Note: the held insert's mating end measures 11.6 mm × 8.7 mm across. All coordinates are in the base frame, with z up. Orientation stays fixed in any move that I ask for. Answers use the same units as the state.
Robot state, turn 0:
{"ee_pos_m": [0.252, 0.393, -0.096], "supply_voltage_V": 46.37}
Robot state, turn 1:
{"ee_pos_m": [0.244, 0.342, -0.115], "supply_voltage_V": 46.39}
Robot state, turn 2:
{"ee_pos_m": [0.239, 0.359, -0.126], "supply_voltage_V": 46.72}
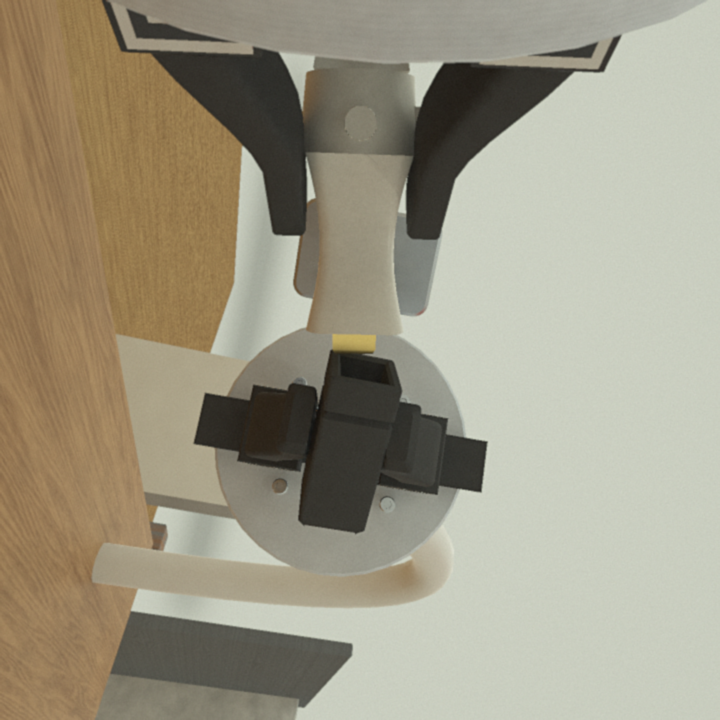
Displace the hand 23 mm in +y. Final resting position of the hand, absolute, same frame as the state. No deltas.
[0.239, 0.382, -0.126]
